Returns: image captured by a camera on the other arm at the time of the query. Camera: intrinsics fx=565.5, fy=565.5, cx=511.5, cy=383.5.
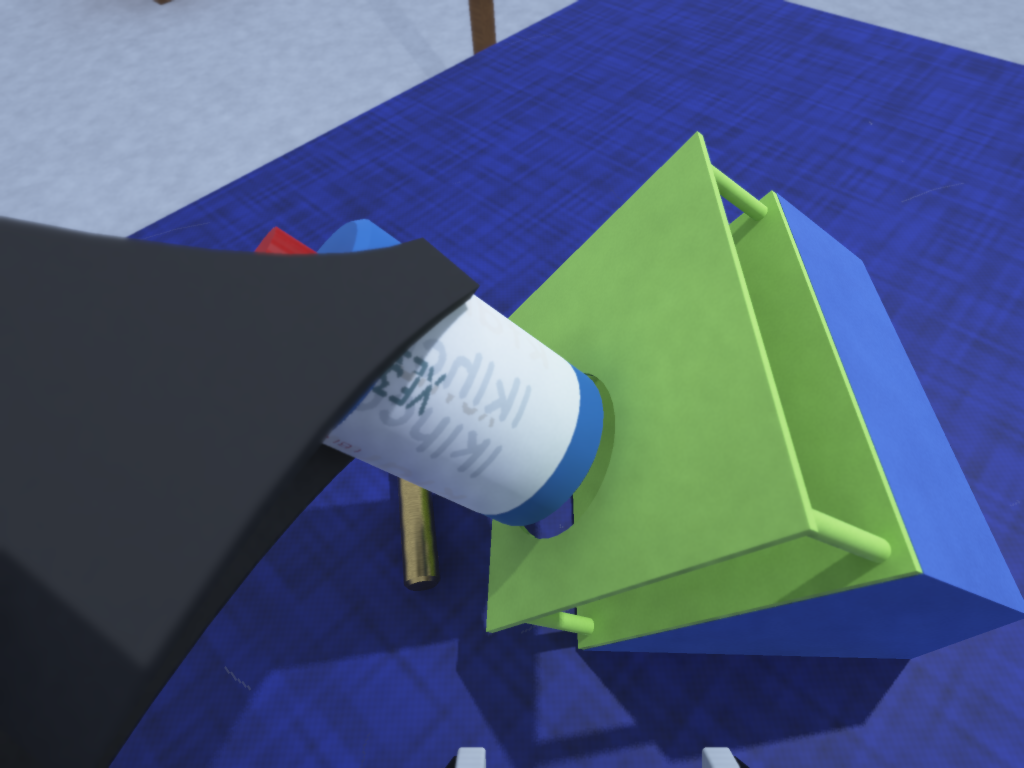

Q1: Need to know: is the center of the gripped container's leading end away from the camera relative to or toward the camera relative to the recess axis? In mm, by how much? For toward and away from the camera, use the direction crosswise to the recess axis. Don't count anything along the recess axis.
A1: Away, 0.1 mm
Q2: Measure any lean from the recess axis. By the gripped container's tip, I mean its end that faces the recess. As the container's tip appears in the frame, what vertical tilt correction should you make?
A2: Tip tilted up
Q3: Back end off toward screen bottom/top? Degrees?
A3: Toward screen top, 8°
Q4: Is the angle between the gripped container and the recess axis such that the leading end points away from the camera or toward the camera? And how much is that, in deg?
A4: Away, 7°
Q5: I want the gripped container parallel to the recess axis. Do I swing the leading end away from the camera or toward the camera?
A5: Toward
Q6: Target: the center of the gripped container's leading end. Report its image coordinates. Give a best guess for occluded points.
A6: x=541, y=446
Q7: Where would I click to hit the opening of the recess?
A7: x=556, y=452
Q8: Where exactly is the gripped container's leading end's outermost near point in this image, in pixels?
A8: x=591, y=466
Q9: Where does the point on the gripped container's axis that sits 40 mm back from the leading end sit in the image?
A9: x=429, y=382
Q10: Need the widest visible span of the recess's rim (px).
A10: 172 px
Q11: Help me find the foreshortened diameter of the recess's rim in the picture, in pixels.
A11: 94 px
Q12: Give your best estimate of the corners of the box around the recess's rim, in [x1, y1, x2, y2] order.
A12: [509, 373, 615, 538]
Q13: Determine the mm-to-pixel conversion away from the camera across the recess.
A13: 1.9
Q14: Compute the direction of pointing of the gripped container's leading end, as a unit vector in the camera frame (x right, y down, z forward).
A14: [0.72, 0.46, 0.53]
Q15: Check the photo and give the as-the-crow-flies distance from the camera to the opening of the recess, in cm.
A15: 16.4 cm
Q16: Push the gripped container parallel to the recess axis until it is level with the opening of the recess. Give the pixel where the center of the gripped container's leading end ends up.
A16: x=556, y=452
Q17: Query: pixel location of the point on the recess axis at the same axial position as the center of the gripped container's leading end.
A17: x=541, y=447
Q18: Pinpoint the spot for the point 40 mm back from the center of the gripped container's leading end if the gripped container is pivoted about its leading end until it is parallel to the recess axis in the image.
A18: x=414, y=399
